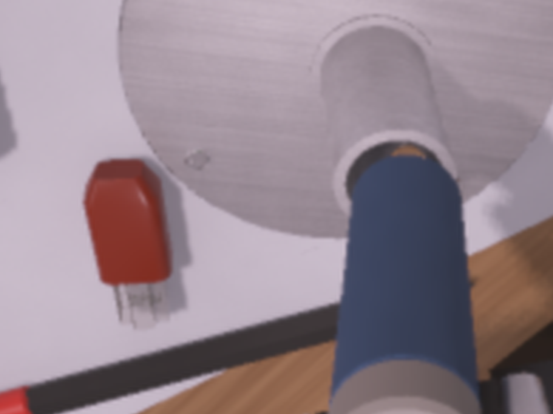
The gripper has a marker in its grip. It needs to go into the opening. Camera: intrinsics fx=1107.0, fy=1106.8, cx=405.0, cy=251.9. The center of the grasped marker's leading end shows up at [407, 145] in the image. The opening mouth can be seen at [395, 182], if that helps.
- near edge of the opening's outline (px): [386, 141]
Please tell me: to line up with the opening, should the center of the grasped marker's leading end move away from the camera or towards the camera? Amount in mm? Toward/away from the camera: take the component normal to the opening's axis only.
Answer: 9.0 mm away
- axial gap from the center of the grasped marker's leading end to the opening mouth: 2.2 mm
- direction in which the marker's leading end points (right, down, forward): [0.01, -0.48, 0.88]
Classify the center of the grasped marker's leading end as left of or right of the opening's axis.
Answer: right
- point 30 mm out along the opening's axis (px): [415, 285]
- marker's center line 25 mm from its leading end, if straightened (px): [425, 230]
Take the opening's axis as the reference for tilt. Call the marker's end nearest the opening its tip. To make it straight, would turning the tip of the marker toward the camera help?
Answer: Yes
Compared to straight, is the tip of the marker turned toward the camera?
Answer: No
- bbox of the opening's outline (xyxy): [345, 139, 444, 221]
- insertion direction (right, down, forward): [-0.12, -0.63, 0.77]
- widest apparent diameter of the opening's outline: 100 px
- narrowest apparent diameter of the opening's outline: 81 px
